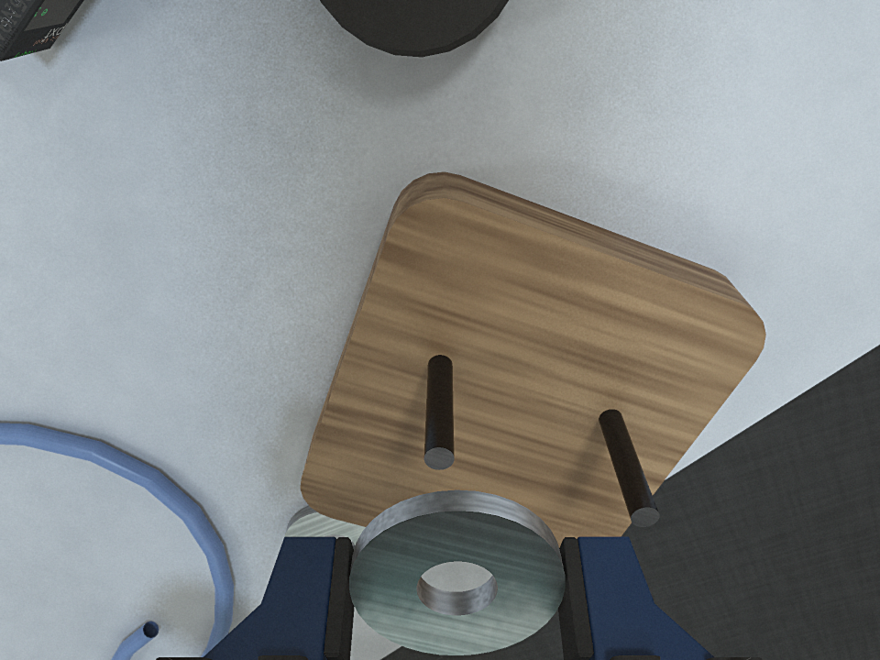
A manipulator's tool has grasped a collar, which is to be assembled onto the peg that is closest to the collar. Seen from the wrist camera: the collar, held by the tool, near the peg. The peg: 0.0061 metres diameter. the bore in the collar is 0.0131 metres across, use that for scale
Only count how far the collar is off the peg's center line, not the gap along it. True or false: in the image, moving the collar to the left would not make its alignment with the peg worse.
True
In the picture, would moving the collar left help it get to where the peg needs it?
Yes
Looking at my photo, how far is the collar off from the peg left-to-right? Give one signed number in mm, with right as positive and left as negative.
+3.1 mm
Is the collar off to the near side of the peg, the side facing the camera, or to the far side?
far
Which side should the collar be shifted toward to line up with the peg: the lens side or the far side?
the lens side
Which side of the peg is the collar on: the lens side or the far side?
the far side
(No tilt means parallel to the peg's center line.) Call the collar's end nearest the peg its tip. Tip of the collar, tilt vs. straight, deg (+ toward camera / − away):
-2°
